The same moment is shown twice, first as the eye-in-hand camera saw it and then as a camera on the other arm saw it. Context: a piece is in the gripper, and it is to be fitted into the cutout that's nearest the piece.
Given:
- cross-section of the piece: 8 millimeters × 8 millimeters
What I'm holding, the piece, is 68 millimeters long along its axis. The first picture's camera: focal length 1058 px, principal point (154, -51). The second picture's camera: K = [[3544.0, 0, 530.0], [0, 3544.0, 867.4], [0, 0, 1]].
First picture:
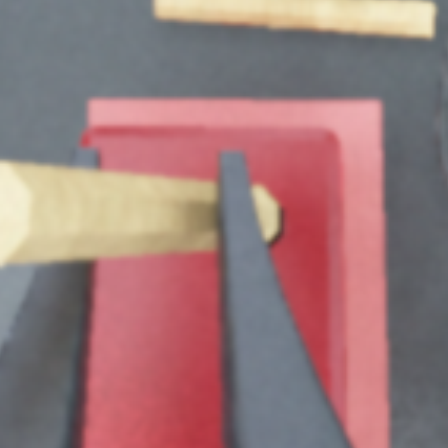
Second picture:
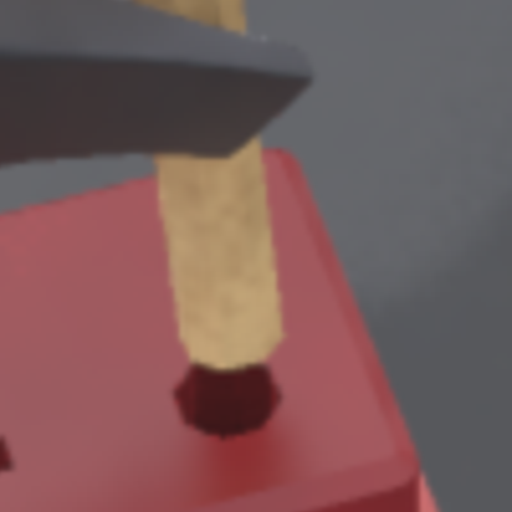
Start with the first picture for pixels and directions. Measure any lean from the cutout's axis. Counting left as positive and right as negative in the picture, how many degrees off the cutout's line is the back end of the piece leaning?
13°
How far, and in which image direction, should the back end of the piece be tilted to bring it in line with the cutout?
13° to the right
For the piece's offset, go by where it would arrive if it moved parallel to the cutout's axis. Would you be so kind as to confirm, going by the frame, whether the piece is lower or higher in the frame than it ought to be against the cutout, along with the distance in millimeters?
Higher, 1 mm
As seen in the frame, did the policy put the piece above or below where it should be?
Above
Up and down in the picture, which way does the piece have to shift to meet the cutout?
Down
